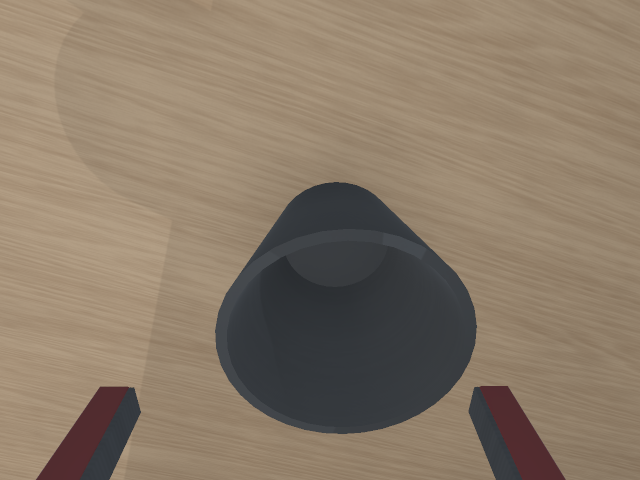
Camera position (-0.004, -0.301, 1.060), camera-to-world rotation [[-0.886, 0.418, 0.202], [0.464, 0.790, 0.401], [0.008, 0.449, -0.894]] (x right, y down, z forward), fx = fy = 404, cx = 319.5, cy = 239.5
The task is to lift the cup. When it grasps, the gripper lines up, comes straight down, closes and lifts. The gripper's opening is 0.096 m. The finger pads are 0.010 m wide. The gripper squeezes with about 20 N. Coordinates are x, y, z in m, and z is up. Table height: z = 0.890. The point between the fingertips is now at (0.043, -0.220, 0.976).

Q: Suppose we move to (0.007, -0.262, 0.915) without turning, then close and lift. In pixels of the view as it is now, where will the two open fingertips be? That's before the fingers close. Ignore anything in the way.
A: (208, 159) and (471, 160)

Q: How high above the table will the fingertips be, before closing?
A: 0.025 m

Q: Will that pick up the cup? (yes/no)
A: no

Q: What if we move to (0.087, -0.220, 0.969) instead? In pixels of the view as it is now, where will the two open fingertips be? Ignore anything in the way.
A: (40, 425) and (334, 425)

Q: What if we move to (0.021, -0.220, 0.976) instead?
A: (200, 372) and (545, 372)

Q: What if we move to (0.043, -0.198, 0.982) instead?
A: (179, 462) and (500, 461)

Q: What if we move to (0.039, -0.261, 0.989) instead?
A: (8, 325) and (449, 325)
